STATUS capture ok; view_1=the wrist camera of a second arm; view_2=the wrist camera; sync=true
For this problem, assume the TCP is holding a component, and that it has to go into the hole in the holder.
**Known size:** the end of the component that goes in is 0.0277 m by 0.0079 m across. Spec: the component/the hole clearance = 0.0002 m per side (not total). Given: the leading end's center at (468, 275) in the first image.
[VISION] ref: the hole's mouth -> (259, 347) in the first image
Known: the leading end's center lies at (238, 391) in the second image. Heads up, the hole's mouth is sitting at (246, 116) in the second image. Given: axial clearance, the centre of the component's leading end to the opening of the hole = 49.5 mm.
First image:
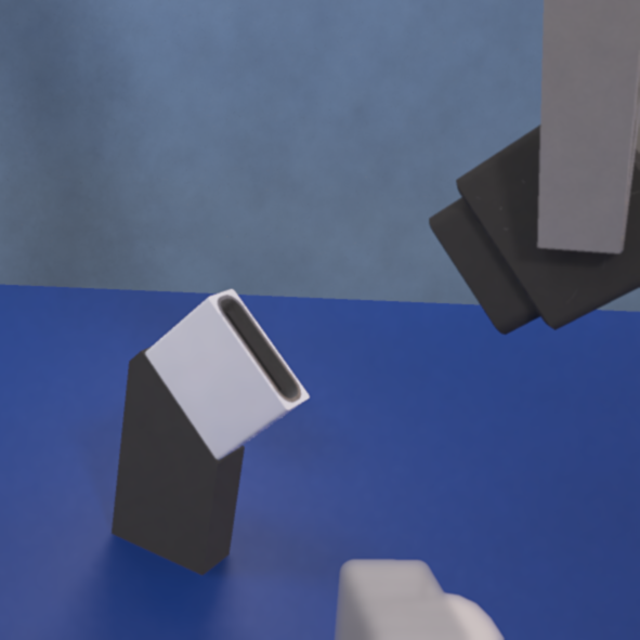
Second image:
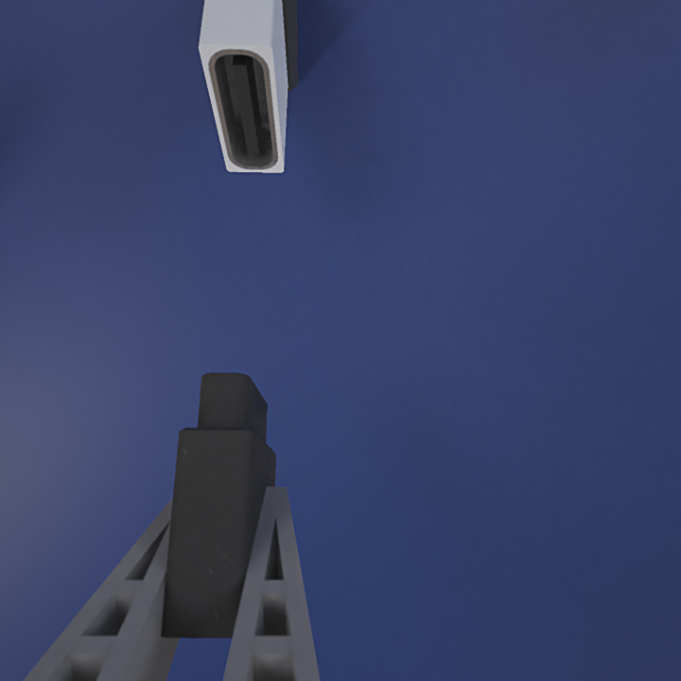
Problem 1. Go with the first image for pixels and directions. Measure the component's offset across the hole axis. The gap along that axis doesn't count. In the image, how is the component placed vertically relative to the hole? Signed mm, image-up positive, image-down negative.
-14.5 mm

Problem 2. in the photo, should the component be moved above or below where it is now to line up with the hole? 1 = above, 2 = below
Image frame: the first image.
1

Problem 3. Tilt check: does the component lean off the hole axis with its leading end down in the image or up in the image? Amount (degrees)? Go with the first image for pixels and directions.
5 degrees up

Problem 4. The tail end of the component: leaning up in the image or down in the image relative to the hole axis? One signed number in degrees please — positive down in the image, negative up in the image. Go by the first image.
+5

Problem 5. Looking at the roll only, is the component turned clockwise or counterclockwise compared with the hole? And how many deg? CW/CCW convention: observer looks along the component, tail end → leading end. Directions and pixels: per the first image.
2 degrees counterclockwise
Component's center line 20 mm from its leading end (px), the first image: (559, 222)
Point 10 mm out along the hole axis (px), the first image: (289, 324)
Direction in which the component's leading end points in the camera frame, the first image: [-0.65, 0.48, 0.59]
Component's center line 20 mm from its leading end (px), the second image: (231, 507)
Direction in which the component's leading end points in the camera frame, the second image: [0.01, -0.95, 0.30]
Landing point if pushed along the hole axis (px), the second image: (254, 168)
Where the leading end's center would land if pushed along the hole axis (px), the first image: (295, 399)

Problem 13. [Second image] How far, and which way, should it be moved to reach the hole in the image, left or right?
2.3 mm left

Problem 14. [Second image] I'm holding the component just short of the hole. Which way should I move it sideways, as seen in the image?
Left.

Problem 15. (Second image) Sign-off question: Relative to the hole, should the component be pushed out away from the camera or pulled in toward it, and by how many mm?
In toward the camera, 14.4 mm

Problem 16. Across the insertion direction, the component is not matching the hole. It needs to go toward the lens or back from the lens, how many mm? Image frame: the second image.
Toward the lens, 14.4 mm.
